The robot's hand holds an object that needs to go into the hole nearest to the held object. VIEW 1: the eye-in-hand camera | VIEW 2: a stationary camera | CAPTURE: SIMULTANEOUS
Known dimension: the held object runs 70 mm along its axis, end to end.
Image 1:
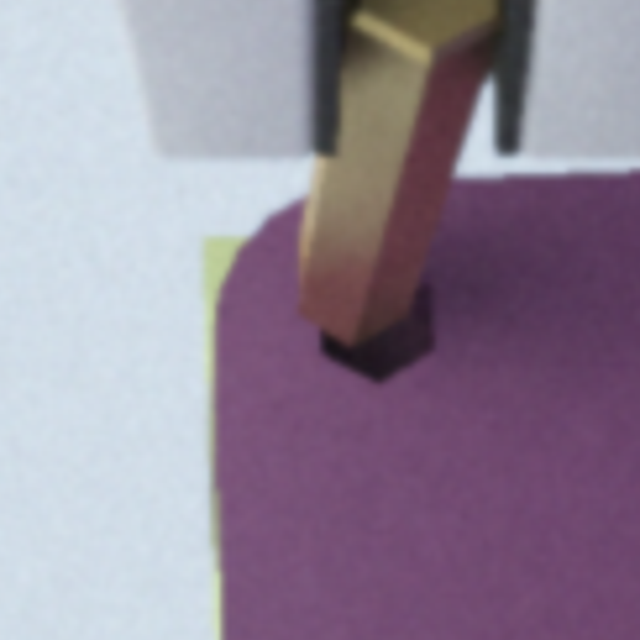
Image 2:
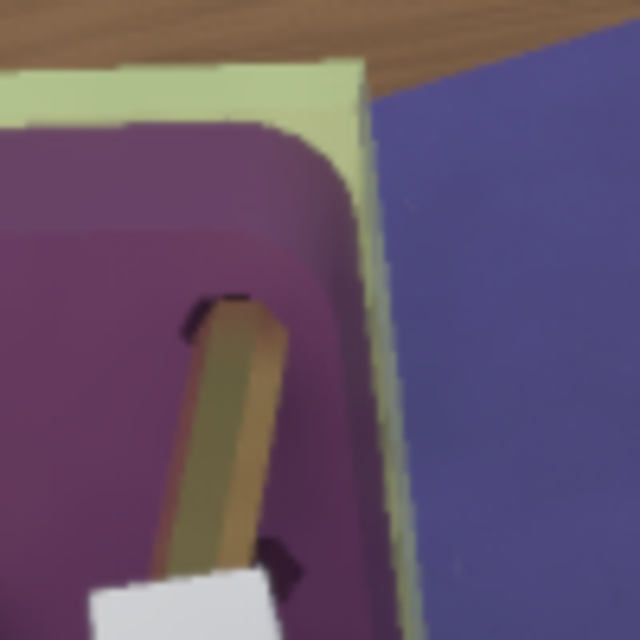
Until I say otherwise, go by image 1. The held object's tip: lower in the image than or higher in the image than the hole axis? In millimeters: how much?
Higher, 2.0 mm

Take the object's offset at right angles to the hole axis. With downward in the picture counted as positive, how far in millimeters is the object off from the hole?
-2.0 mm

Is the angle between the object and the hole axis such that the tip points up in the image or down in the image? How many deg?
0°

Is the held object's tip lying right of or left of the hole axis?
Left

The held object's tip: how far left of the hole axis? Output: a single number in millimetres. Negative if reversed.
+2.0

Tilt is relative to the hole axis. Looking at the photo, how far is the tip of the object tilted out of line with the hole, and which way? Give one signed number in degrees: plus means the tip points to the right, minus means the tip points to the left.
-3°

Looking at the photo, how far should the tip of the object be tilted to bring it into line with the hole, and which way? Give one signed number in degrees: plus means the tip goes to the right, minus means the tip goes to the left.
3°
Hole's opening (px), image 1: [376, 320]
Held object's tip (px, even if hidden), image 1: [351, 287]
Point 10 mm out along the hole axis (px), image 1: [379, 291]
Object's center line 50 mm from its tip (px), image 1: [400, 90]
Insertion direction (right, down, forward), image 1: [0.00, 0.30, 0.96]
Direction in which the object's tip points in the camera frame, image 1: [-0.05, 0.30, 0.95]
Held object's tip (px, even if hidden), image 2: [242, 330]
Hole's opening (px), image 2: [227, 330]
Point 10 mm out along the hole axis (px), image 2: [215, 387]
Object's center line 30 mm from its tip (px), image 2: [208, 519]
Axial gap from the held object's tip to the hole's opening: 2.8 mm
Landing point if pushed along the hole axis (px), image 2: [246, 315]
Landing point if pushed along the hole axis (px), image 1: [350, 295]

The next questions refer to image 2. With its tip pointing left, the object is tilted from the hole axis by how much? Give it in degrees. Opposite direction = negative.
+1

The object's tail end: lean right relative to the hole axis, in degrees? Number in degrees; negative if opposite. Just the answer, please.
+1

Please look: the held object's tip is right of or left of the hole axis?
Right

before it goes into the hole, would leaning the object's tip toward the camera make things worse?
yes

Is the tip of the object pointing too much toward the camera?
Yes
